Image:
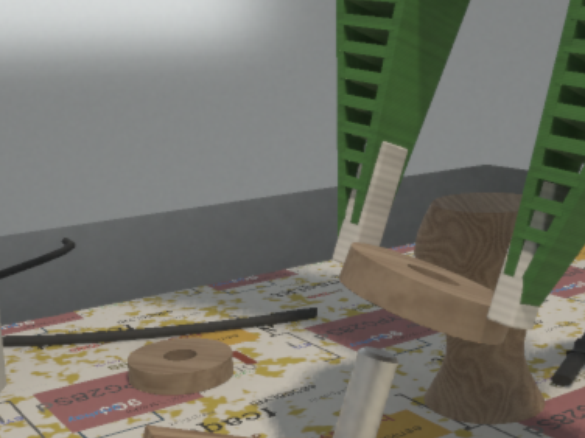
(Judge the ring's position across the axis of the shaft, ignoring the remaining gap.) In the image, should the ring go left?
Yes
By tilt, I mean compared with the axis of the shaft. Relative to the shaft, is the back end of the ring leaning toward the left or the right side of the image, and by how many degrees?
Toward the right side, 5 degrees
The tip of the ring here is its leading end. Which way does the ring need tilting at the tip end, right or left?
Right
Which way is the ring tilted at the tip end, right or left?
Left
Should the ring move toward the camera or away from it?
toward
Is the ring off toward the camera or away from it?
away
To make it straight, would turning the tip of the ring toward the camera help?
Yes
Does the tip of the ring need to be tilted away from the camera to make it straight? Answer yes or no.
no
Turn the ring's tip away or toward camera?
toward
